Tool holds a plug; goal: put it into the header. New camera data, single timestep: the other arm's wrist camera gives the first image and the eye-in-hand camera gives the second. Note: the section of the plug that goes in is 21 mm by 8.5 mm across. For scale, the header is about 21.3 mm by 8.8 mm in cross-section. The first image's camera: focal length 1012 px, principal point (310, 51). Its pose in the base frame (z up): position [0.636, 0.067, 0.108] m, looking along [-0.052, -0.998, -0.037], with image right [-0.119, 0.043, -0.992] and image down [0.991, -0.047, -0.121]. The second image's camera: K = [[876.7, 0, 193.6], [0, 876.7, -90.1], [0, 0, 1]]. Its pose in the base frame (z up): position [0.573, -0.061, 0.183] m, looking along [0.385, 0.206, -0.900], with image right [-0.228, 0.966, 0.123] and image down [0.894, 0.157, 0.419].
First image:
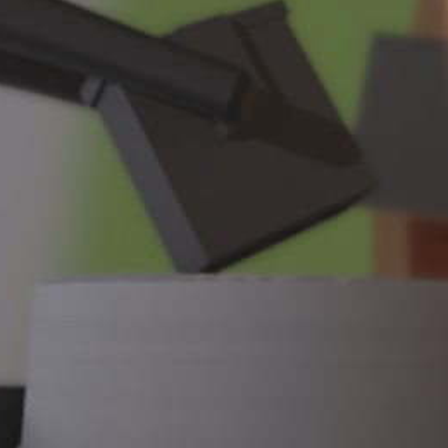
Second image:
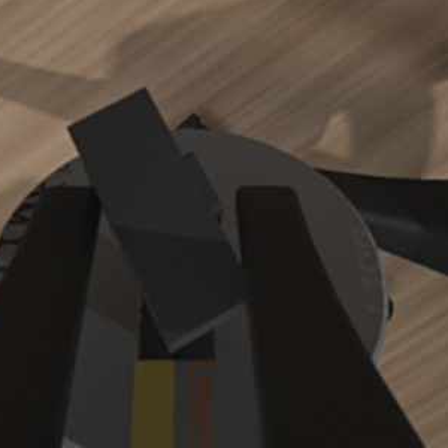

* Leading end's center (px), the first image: (284, 236)
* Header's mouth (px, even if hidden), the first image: (282, 290)
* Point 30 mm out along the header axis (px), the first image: (290, 3)
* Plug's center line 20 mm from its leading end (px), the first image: (197, 70)
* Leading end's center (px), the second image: (160, 249)
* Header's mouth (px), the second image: (176, 278)
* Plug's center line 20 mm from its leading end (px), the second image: (157, 213)
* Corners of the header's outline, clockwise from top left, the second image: (144, 210), (210, 210), (215, 360), (136, 360)
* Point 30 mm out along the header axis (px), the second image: (176, 92)
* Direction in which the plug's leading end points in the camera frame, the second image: [-0.02, 0.51, 0.86]
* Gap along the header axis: 5.5 mm
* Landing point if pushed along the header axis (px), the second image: (161, 279)
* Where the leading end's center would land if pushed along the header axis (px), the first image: (283, 291)

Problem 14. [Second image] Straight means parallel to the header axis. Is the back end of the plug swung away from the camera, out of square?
No

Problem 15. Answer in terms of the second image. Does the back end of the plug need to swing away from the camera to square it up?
Yes

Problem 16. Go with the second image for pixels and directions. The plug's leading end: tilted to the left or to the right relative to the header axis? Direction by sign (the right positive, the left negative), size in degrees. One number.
0

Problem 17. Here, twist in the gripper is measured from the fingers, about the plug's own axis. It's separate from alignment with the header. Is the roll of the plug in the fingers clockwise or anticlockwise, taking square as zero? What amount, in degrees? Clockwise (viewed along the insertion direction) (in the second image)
Anticlockwise, 28°

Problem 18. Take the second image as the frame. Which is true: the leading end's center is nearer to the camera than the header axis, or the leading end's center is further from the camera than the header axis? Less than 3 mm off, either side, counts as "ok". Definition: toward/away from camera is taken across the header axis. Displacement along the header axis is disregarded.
ok

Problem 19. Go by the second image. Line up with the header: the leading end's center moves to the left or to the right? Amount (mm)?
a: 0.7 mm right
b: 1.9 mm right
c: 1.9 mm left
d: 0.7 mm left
b

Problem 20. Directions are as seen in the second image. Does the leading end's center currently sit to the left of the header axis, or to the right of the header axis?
Left

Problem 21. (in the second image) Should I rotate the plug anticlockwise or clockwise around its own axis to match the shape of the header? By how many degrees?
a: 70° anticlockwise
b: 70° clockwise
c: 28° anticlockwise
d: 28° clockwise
d

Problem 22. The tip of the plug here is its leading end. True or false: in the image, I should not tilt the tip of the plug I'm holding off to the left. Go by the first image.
False

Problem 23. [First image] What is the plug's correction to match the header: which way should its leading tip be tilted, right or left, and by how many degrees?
Left, 30 degrees

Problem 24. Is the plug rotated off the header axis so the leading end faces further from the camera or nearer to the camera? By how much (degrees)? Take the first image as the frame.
Nearer, 2°

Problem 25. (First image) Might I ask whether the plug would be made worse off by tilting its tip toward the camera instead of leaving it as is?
Yes
